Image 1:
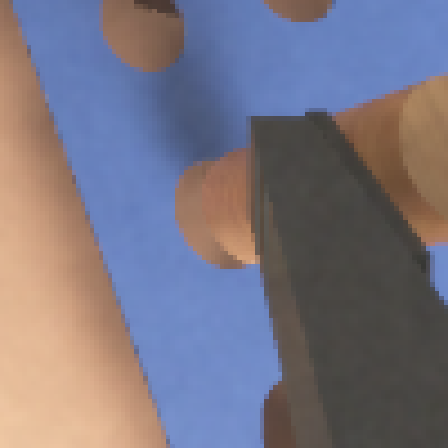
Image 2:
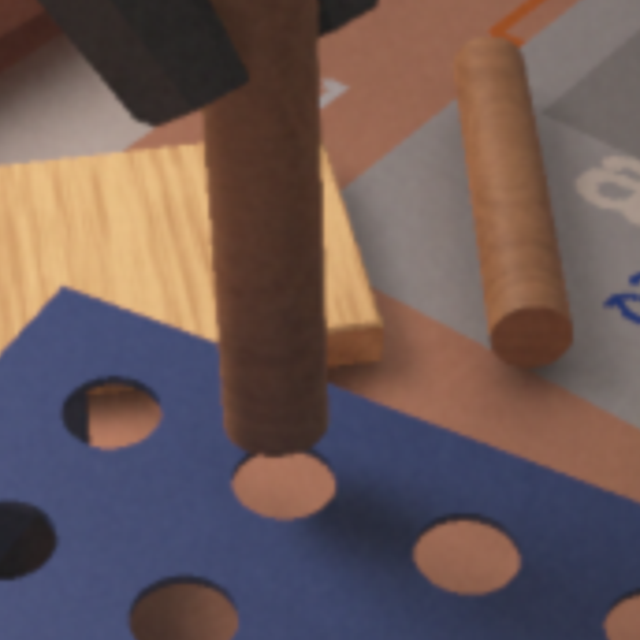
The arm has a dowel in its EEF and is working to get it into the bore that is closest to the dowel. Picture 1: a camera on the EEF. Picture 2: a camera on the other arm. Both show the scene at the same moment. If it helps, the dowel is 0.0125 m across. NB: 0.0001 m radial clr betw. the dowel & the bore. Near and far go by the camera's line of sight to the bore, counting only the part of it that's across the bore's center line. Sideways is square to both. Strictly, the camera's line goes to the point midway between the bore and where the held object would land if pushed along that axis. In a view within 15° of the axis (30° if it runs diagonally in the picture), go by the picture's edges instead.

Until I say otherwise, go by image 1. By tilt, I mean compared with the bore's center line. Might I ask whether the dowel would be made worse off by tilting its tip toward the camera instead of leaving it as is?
No

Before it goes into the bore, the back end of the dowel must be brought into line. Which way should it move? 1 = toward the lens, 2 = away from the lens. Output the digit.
2

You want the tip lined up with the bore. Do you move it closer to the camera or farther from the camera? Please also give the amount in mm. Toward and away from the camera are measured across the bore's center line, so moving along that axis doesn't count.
0.5 mm closer

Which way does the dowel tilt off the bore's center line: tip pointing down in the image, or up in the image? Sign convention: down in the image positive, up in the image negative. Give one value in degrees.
-4

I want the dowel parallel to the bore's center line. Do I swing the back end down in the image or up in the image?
up
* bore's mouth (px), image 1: [221, 213]
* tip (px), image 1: [250, 206]
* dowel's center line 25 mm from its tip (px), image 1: [312, 191]
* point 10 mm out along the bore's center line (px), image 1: [242, 201]
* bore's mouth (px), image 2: [284, 479]
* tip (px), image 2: [276, 421]
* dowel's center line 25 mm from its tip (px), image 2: [268, 252]
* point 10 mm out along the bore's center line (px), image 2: [285, 422]
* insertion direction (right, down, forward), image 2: [0.03, 0.69, 0.73]
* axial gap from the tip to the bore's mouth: 10.2 mm
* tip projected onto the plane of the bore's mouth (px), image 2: [275, 480]
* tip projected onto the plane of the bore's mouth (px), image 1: [228, 218]

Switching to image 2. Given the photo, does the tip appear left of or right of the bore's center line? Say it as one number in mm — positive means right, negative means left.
-1.1

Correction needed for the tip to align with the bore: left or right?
right
